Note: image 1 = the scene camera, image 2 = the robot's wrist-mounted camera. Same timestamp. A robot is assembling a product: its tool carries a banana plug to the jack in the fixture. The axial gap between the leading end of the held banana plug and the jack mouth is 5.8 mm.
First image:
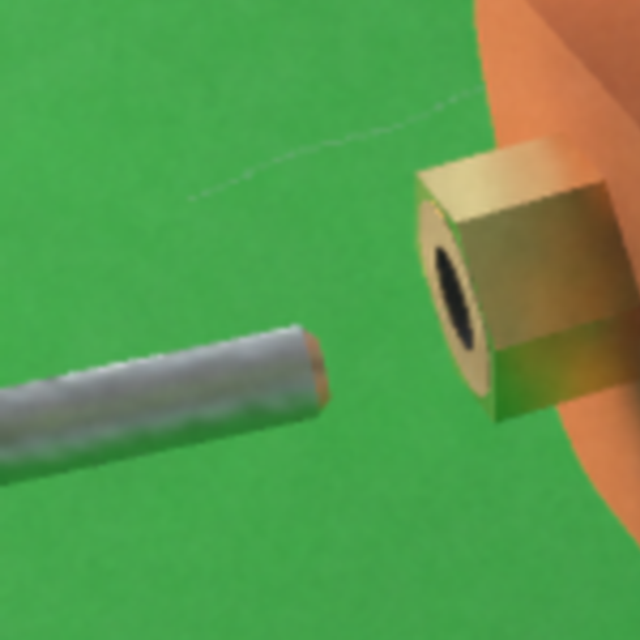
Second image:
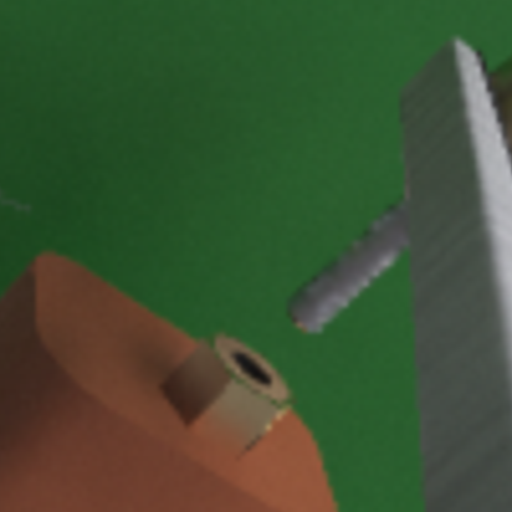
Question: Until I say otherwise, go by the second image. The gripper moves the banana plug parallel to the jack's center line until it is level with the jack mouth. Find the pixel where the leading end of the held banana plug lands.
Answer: [256, 363]
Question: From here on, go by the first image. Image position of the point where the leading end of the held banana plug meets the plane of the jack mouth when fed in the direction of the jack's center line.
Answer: [456, 329]
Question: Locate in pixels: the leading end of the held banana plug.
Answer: [322, 368]
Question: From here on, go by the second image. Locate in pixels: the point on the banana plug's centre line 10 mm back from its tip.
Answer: [376, 248]
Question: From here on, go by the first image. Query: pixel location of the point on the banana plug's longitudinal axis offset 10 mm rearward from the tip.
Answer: [77, 421]
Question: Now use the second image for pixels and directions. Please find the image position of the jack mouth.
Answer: [251, 368]
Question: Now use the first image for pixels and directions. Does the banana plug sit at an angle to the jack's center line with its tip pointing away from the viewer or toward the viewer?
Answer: toward
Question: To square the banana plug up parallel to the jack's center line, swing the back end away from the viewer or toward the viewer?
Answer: toward
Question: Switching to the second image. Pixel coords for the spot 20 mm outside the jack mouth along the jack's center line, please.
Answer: [394, 209]
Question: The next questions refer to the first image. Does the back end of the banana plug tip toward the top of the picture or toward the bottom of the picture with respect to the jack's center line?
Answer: up
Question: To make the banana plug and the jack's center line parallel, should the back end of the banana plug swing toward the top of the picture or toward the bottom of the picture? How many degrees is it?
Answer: 5 degrees down
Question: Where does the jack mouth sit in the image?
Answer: [455, 298]
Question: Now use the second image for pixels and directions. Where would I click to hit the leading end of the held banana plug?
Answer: [296, 319]
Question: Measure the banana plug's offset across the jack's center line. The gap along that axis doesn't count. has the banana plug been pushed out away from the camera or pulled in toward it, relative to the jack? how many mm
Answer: pushed out away from the camera, 2 mm
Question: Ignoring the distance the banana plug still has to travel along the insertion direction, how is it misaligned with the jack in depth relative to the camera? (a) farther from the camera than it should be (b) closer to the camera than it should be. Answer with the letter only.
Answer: a
